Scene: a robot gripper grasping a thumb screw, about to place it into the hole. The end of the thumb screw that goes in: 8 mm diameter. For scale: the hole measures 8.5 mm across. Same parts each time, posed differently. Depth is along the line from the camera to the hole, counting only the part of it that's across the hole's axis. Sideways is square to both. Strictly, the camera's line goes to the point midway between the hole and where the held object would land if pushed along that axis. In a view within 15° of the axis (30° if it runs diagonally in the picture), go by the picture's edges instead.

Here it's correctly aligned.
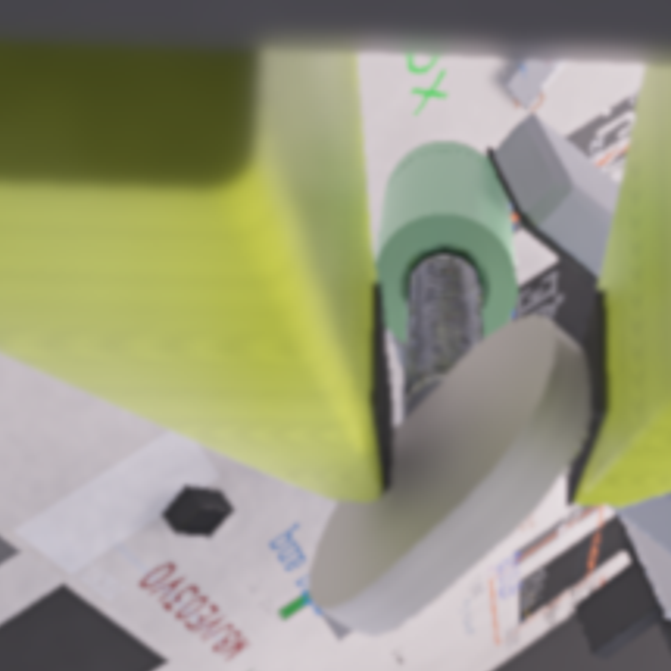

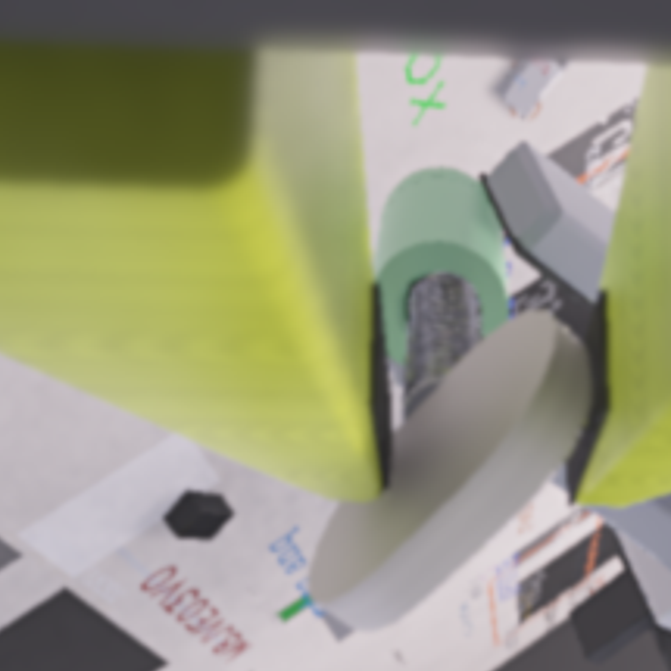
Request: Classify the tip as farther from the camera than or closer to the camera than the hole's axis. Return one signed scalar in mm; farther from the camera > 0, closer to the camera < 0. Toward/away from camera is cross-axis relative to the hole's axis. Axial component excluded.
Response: -1.9
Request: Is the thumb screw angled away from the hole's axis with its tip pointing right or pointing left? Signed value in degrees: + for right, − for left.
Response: 0

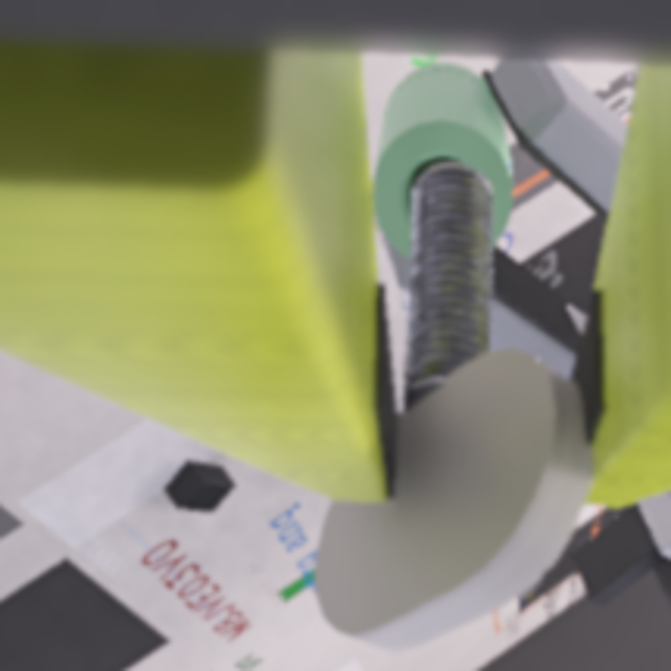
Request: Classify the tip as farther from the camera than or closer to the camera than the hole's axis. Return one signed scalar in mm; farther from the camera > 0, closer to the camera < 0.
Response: -5.0
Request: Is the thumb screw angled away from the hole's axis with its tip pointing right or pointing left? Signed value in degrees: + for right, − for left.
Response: +1

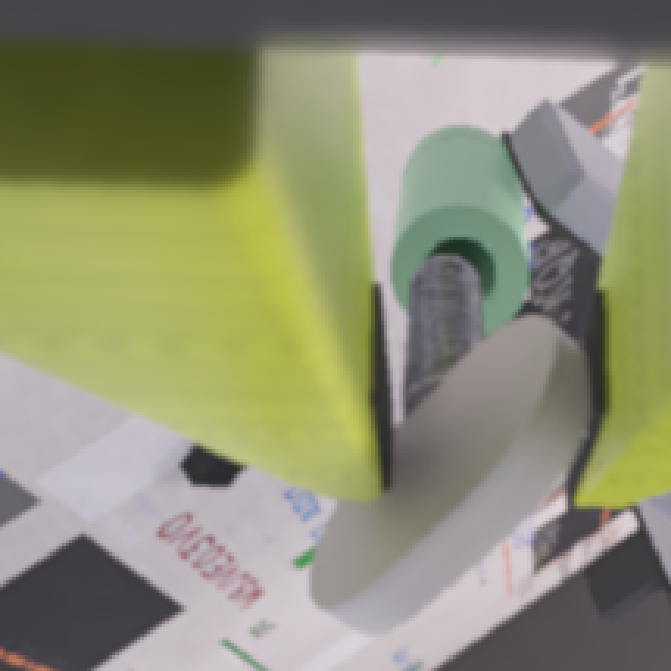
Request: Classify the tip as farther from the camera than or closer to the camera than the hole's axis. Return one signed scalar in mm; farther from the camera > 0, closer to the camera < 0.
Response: -1.3
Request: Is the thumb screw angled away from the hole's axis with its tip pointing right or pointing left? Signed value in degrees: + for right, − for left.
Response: -1

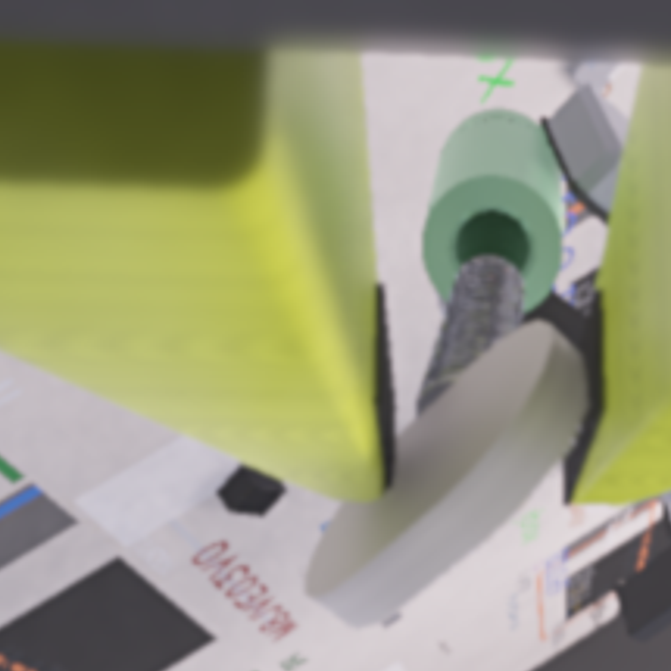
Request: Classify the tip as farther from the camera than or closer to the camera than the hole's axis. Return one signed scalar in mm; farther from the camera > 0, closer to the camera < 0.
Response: +2.2
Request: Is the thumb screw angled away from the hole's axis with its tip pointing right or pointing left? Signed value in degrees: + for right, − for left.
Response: +4

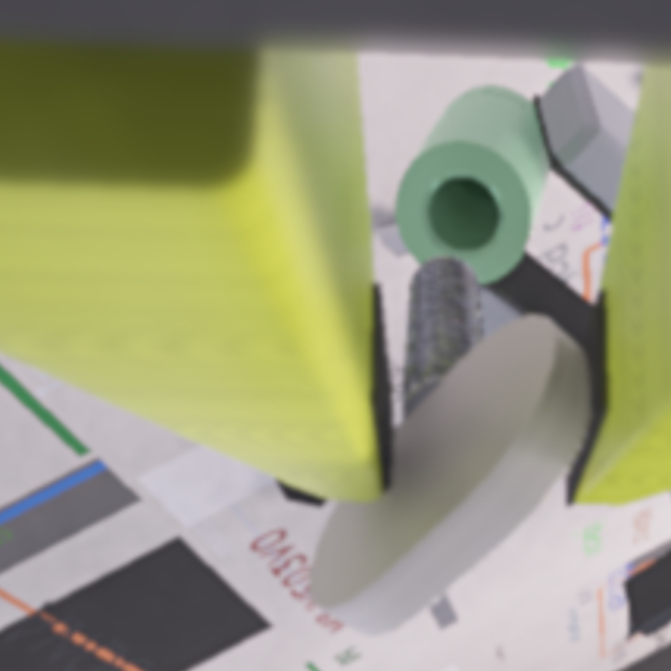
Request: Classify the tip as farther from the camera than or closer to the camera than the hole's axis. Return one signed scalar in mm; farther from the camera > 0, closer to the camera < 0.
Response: +3.6
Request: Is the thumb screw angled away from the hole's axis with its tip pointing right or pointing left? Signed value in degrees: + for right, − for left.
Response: -9

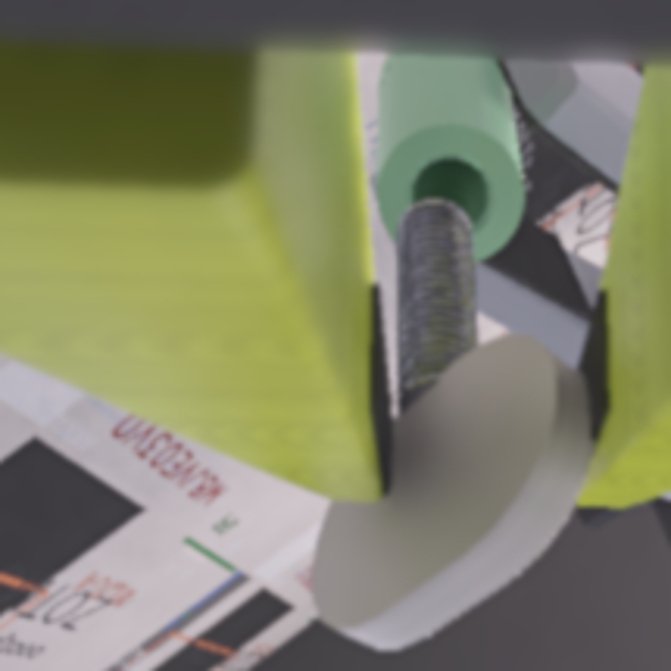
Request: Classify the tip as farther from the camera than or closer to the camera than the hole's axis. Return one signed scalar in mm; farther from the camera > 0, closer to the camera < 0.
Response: -0.3
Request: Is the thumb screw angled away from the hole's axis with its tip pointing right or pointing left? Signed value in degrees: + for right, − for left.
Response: +1

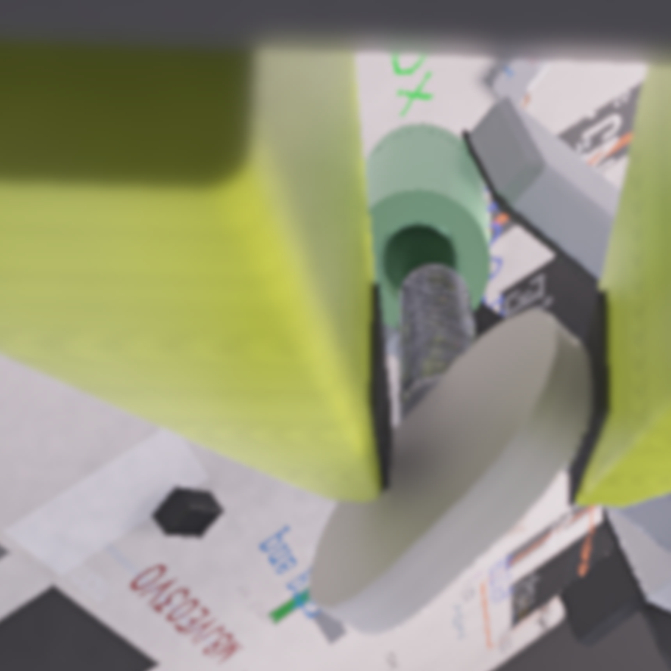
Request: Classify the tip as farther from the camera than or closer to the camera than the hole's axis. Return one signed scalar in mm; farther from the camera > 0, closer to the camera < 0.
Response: +2.1
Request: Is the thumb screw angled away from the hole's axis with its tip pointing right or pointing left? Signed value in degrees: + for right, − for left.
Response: -1
